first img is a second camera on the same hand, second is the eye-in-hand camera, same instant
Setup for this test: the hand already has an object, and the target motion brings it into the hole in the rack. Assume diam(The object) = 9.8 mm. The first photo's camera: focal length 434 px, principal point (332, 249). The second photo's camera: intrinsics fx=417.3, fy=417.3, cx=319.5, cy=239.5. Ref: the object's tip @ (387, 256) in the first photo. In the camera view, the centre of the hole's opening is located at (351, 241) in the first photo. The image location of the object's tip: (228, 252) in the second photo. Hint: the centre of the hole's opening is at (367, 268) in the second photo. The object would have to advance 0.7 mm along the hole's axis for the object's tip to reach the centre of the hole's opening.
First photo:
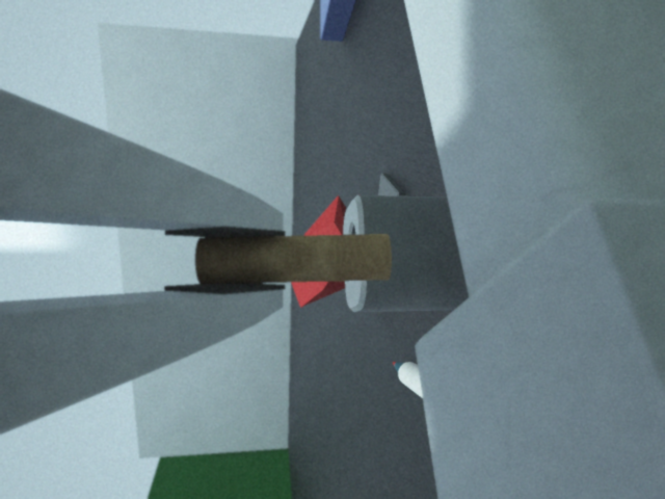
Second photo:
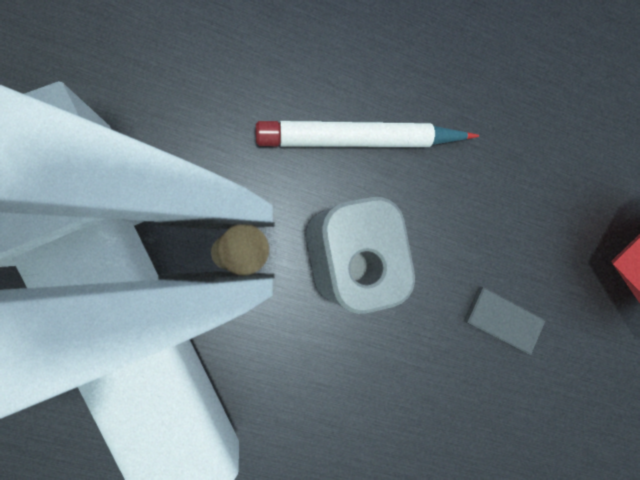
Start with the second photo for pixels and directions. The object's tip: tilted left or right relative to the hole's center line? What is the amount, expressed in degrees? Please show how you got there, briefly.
Tip at (228, 252)
30 mm back along its center line: (239, 250)
If it were straight, that would be at (224, 253)
The difference has a component of 15.6 px right
At about 4.79 px/mm, that's 15.6 / 4.79 = 3.3 mm
Its rear end leans asin(3.3 / 30) = 6° that way, so its tip points left
Answer: 6° left
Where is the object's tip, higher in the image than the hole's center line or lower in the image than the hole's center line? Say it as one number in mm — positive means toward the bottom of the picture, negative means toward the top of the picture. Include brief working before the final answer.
Tip at (228, 252), hole at (367, 268)
Gap along the axis ≈ 0.7 mm
Pushed straight in, it lands at (229, 252)
Its miss has a component of 16.5 px toward the top of the picture
Scale that way ≈ 3.41 px/mm
Offset = 16.5 / 3.41 = 4.8 mm
Answer: -4.8
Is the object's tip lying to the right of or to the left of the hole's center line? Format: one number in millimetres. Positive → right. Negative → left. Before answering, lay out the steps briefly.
Tip at (228, 252), hole at (367, 268)
Gap along the axis ≈ 0.7 mm
Pushed straight in, it lands at (229, 252)
Its miss has a component of 138.6 px left
Scale that way ≈ 3.38 px/mm
Offset = 138.6 / 3.38 = 41.0 mm
Answer: -41.0
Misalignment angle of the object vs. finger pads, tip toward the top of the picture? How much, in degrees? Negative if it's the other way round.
-1
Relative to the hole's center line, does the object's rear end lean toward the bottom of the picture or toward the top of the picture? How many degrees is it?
1° up
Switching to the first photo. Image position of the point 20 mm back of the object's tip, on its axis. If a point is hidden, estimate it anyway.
(292, 258)
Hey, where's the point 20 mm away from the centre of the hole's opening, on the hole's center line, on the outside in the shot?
(286, 241)
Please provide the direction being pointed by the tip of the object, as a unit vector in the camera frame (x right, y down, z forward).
[1.00, -0.02, 0.05]
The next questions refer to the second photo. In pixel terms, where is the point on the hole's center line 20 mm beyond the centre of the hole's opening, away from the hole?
(390, 271)
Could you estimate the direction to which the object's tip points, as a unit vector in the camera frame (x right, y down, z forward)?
[-0.29, 0.04, 0.96]
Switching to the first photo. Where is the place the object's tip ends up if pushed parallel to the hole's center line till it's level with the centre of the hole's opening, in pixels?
(390, 256)
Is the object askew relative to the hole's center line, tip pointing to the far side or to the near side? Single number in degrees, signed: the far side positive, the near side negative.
-6
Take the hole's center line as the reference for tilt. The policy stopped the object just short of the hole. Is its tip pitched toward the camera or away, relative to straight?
Its tip is pitched toward the camera.
